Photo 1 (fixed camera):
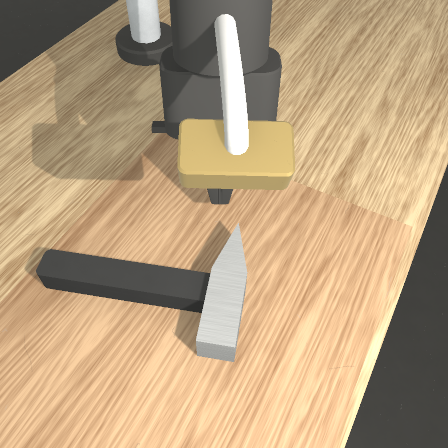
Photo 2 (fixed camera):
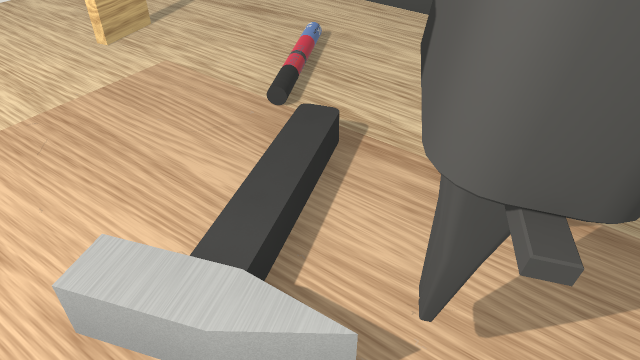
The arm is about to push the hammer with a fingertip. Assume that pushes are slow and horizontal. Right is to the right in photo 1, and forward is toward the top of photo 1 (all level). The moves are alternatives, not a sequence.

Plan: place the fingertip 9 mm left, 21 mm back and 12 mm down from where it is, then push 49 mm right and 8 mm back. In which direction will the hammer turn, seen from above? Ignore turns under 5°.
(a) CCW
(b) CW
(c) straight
b

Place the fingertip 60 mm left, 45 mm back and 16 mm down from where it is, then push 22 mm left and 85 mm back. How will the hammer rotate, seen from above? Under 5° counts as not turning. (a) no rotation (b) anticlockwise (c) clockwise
b

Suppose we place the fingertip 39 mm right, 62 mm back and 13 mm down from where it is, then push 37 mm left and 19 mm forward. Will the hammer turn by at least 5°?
Yes

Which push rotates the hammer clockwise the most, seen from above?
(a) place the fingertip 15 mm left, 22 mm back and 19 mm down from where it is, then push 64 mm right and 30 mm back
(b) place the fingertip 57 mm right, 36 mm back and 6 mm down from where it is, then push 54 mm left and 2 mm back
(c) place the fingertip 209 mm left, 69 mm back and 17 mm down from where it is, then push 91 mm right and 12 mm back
(a)

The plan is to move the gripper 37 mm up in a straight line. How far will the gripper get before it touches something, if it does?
All the way
